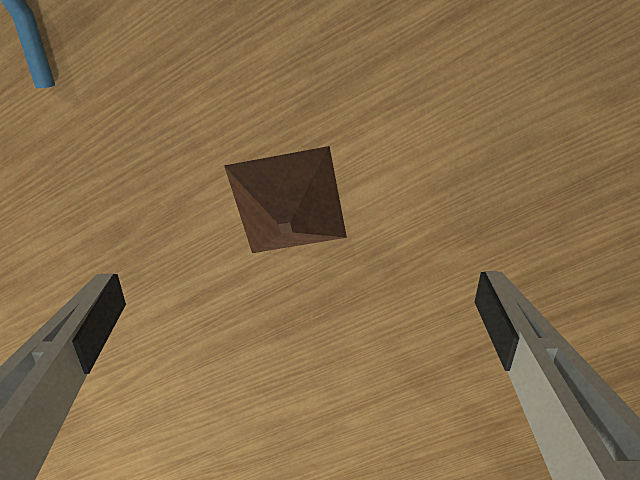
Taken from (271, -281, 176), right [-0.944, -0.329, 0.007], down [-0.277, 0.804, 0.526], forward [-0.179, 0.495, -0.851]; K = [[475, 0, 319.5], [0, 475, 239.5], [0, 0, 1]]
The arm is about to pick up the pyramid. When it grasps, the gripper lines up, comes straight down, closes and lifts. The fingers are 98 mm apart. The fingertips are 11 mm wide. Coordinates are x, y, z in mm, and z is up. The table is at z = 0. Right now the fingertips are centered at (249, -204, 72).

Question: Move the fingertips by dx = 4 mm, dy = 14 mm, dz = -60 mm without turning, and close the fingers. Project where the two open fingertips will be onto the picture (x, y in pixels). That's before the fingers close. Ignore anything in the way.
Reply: (161, 220) and (408, 218)

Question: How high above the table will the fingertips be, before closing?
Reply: 12 mm

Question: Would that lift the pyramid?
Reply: No
